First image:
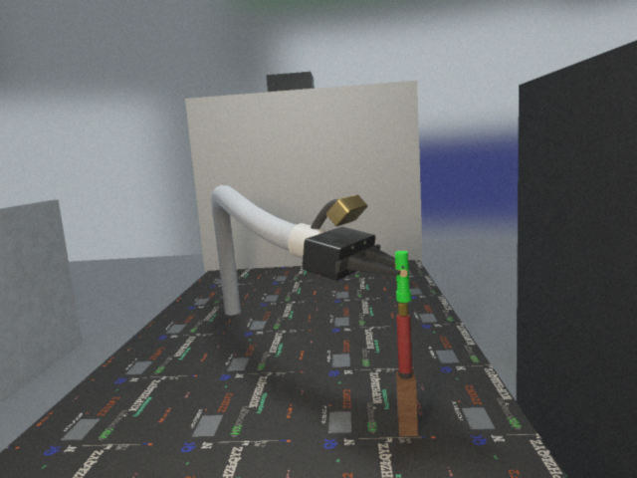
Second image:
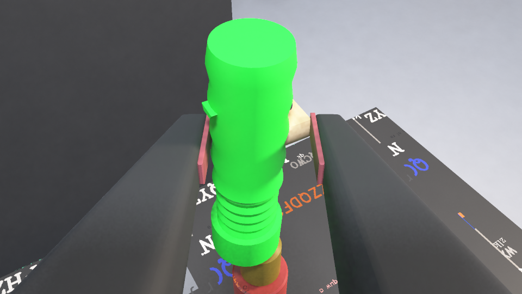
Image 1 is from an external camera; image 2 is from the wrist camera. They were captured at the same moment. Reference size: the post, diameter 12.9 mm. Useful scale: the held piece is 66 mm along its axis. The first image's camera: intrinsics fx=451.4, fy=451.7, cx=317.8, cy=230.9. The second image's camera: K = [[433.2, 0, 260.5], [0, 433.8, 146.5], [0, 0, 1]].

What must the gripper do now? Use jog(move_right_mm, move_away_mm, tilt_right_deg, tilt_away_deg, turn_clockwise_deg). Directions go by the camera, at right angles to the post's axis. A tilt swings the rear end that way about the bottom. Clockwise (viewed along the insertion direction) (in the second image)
jog(4.1, -0.1, -2, 0, 0)

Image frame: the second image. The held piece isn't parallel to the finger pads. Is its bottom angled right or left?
Left
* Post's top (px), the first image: x=403, y=302
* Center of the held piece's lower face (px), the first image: x=404, y=299
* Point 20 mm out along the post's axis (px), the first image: x=402, y=288
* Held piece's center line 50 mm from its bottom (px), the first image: x=402, y=263
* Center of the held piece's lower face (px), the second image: x=245, y=236
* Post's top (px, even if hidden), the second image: x=260, y=241
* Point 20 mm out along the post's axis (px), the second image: x=259, y=200
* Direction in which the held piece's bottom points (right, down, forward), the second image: [-0.04, 0.69, 0.73]
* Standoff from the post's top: 2.4 mm
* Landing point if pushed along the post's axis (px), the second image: x=246, y=241
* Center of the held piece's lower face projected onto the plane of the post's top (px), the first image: x=404, y=301

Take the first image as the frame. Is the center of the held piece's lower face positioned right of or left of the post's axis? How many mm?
Right, 1.7 mm

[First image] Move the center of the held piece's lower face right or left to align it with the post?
Left
